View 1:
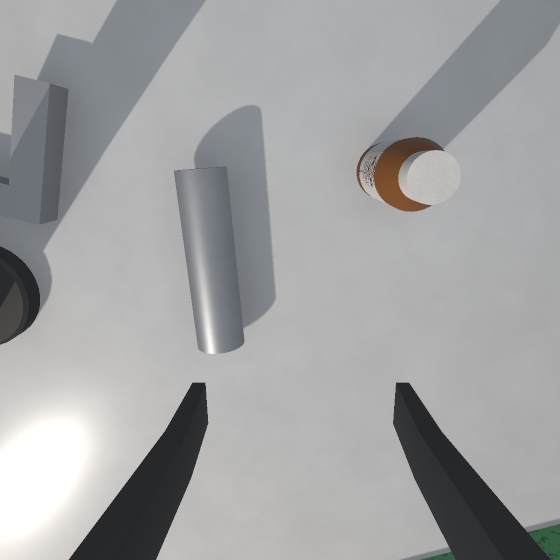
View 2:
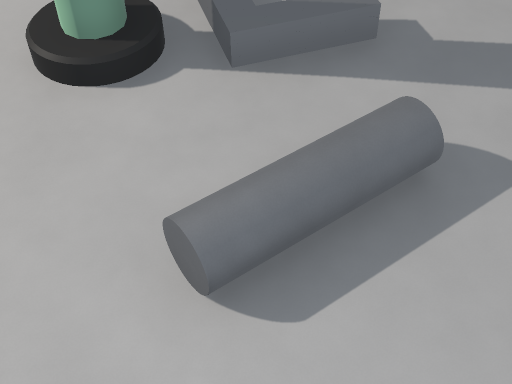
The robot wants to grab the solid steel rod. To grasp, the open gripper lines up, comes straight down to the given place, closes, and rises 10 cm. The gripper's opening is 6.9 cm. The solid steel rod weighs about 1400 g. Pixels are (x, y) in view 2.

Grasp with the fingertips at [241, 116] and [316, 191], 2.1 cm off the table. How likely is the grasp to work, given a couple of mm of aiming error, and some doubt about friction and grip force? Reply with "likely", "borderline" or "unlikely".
unlikely
